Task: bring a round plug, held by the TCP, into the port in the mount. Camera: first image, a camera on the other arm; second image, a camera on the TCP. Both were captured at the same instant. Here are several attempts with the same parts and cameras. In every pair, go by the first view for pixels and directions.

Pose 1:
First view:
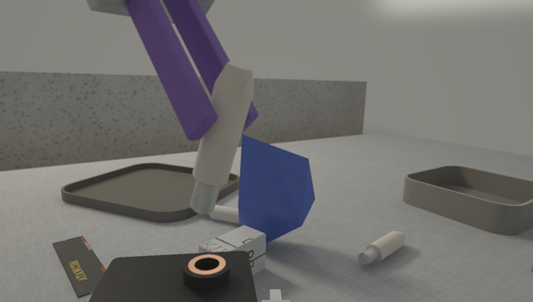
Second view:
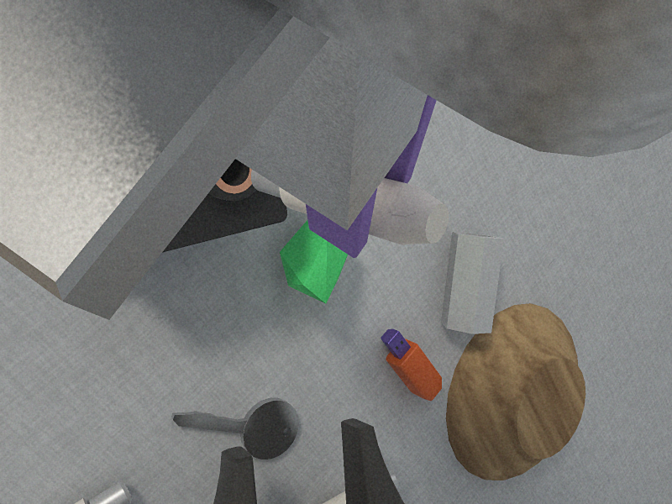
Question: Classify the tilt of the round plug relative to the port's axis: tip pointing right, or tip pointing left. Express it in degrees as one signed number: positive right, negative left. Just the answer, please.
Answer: -14

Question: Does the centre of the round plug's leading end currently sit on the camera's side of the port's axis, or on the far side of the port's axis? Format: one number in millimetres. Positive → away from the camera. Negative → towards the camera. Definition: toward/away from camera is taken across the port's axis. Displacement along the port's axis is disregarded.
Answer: -0.2
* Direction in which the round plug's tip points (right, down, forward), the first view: [-0.29, 0.89, 0.36]

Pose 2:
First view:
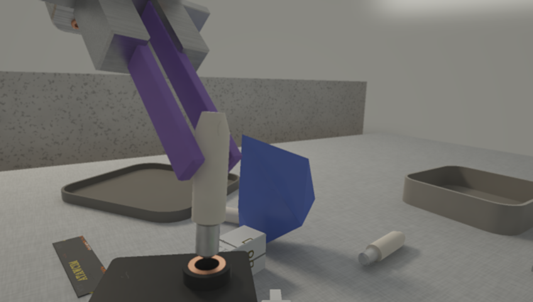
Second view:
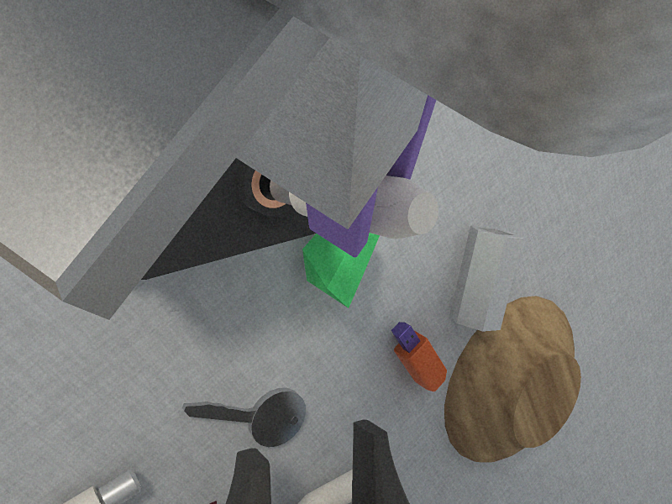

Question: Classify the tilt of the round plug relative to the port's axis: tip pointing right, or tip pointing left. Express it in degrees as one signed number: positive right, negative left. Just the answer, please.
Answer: -3

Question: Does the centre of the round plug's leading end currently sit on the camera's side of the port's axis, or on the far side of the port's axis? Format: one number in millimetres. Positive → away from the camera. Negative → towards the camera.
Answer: 0.0
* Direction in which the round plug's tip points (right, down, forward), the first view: [-0.07, 0.99, 0.13]

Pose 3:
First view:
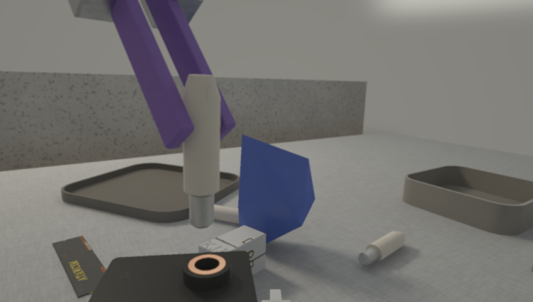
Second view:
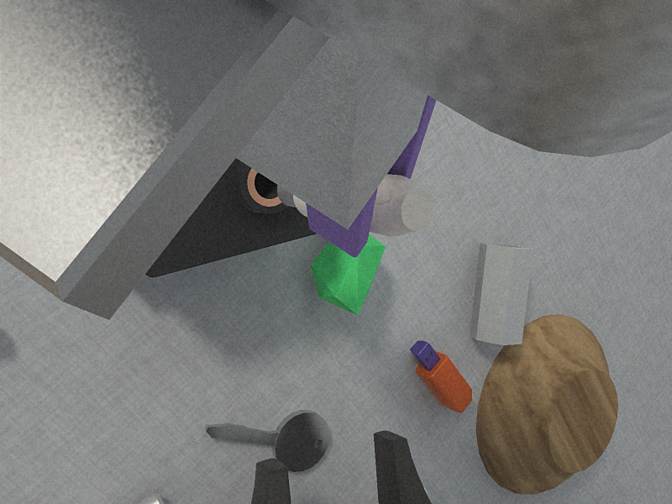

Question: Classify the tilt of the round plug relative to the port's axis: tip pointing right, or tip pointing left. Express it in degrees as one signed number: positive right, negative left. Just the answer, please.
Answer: -1

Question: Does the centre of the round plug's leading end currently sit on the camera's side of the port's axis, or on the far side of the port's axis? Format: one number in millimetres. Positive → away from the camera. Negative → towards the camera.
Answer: -1.1
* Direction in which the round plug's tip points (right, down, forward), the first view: [-0.05, 0.97, 0.25]

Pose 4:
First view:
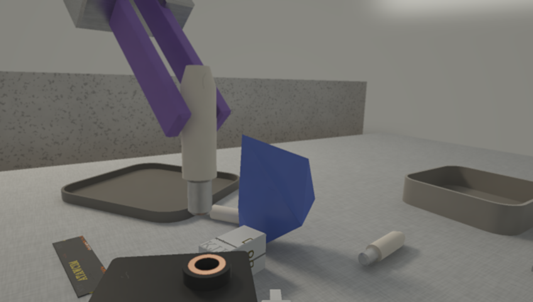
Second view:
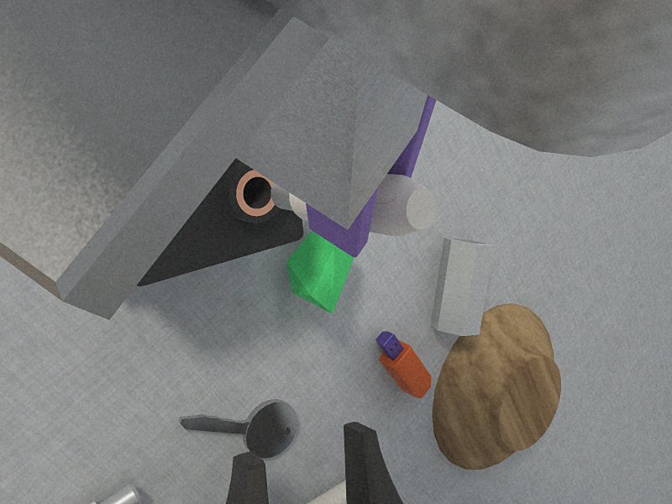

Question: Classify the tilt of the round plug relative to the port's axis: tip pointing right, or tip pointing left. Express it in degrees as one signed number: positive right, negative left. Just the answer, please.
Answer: 0

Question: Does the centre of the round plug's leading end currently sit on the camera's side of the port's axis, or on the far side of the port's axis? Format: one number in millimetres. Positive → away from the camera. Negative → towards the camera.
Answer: 2.9
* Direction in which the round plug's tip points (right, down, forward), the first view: [-0.02, 0.99, 0.16]

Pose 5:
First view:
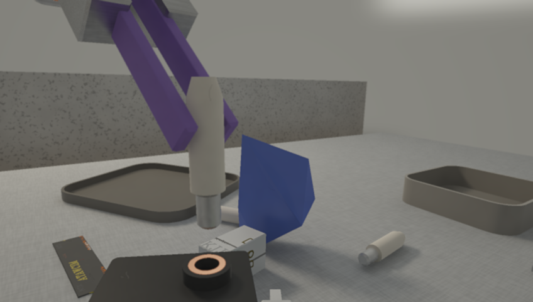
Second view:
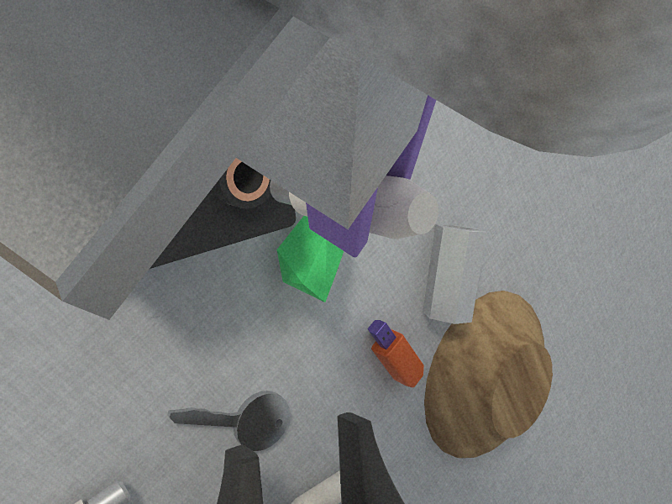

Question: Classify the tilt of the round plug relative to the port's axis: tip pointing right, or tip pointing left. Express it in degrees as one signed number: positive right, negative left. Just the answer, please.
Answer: 1

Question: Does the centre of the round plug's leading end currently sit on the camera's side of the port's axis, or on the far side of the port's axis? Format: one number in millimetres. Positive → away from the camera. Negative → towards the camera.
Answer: -1.2
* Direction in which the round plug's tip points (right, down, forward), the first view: [0.00, 0.98, 0.20]

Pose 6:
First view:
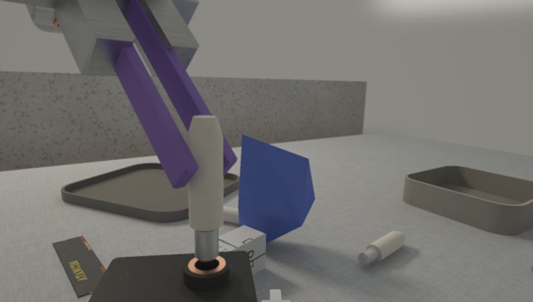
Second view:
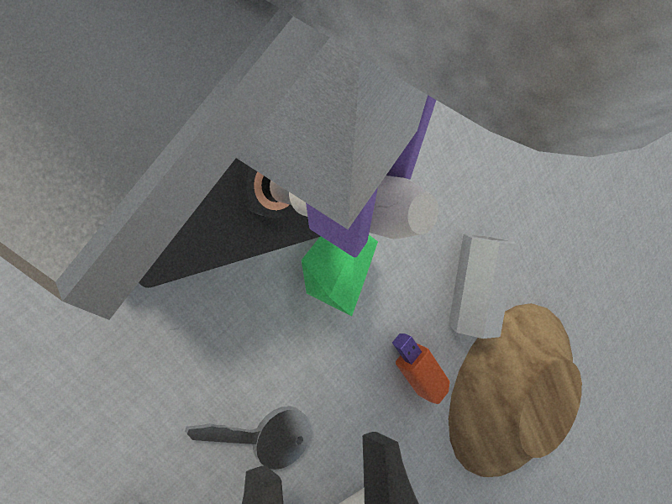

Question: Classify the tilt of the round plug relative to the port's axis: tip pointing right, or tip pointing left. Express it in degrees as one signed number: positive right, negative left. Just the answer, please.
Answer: 0

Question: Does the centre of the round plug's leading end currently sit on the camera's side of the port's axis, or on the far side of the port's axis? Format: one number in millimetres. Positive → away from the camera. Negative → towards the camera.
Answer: 0.0
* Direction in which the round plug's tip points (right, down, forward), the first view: [-0.02, 0.98, 0.21]
